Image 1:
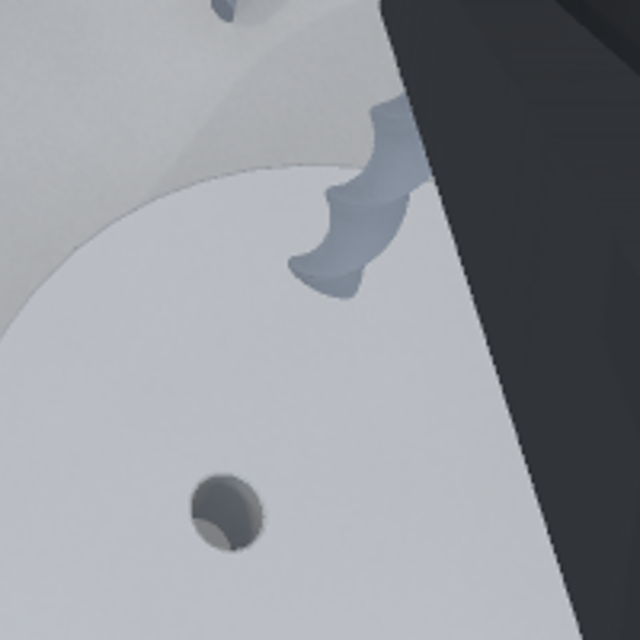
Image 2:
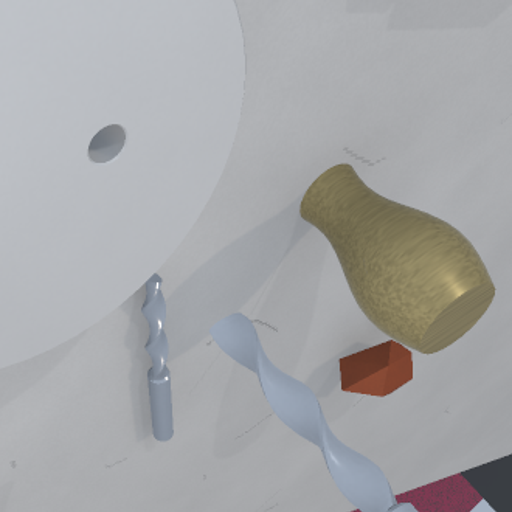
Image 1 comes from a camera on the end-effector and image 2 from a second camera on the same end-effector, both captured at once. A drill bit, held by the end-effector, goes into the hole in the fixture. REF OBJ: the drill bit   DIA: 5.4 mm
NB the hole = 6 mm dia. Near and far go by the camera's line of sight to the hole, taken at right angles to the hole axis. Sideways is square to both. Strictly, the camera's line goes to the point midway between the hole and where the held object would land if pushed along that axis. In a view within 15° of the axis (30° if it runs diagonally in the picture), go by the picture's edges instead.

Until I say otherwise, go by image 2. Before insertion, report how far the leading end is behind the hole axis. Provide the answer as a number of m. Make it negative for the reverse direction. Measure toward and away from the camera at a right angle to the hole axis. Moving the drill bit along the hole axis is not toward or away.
0.010
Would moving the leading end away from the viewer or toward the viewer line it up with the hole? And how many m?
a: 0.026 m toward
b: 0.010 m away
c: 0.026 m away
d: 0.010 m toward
d
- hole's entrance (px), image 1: (227, 511)
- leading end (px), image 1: (321, 276)
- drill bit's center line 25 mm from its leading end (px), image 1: (403, 140)
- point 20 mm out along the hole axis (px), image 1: (272, 445)
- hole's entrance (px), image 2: (108, 145)
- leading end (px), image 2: (225, 322)
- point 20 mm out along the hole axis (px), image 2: (187, 235)
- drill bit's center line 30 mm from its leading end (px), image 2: (366, 487)
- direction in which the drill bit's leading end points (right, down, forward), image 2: [-0.52, -0.73, 0.44]
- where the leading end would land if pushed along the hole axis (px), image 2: (120, 199)
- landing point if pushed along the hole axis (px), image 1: (255, 387)
